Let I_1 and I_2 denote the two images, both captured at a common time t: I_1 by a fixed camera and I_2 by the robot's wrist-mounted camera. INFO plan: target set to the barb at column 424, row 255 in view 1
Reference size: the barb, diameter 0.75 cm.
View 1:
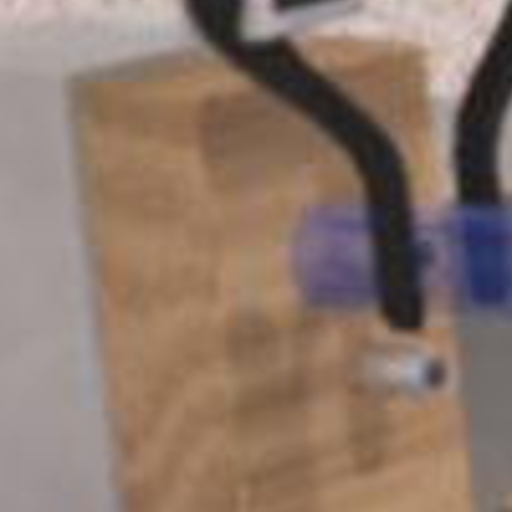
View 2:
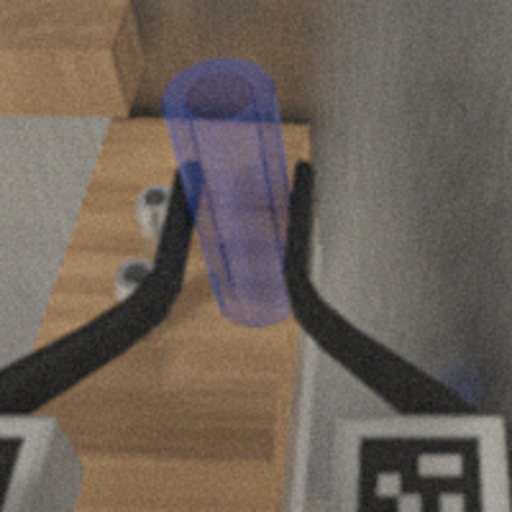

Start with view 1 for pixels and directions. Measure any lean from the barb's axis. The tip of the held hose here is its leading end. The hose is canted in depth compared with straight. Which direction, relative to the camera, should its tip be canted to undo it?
Away from the camera
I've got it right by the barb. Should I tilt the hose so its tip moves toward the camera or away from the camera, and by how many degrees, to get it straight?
Tip away from the camera, 3°
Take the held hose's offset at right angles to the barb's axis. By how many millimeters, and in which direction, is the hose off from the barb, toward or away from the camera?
19.6 mm toward the camera
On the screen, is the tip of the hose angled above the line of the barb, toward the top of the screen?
No
